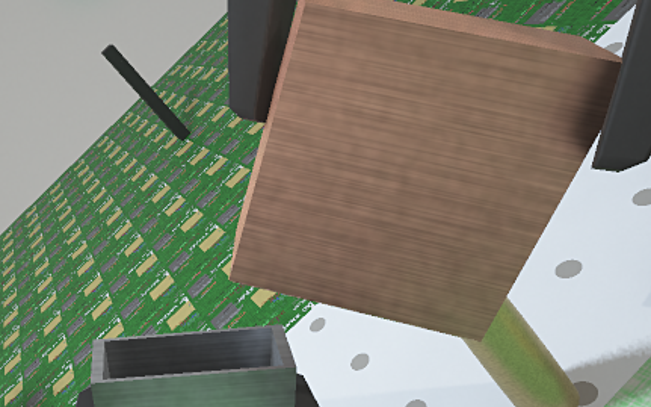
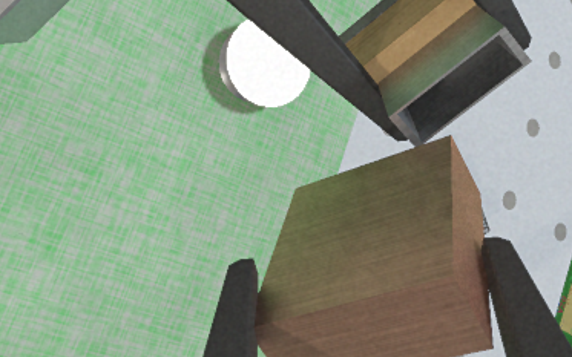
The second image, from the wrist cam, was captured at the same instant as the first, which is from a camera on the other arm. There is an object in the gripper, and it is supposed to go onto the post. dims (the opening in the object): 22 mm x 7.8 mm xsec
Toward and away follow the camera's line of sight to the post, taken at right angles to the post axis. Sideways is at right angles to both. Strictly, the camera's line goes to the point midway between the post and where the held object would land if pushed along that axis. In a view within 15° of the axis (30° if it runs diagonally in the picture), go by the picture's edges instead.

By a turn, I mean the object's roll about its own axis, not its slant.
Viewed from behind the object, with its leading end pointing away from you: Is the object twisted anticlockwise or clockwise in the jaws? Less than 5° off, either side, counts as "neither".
anticlockwise
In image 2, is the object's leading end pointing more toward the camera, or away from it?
away
